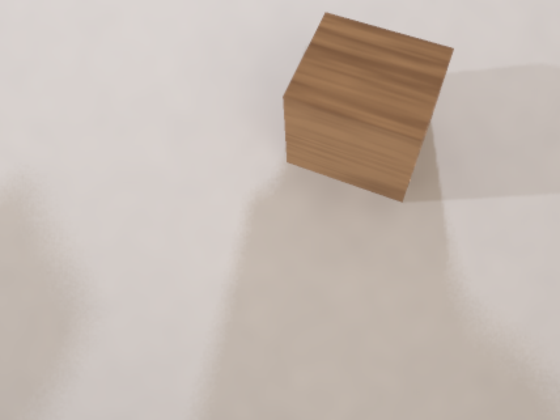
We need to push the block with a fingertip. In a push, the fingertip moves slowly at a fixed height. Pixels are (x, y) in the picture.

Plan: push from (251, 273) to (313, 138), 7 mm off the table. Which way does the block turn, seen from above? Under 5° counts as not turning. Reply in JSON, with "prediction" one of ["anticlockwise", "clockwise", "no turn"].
{"prediction": "clockwise"}
